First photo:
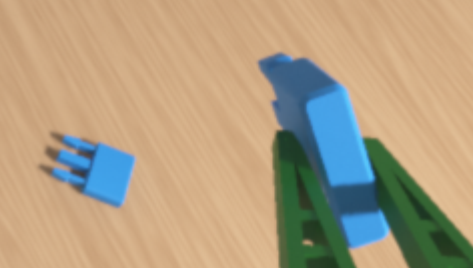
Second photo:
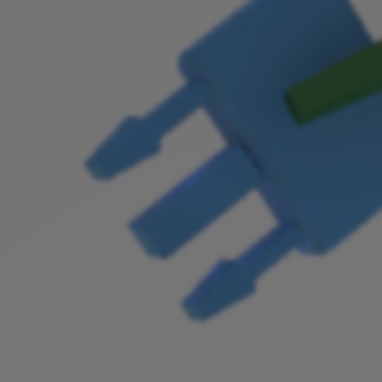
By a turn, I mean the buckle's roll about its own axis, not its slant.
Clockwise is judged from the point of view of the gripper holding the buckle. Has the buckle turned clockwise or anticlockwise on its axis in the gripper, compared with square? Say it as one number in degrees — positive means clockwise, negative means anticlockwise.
-26

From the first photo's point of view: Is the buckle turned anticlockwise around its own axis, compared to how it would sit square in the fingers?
yes

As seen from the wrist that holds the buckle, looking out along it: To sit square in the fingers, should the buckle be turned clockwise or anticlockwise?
clockwise

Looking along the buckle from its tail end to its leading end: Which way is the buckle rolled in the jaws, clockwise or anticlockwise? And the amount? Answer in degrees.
anticlockwise, 26°
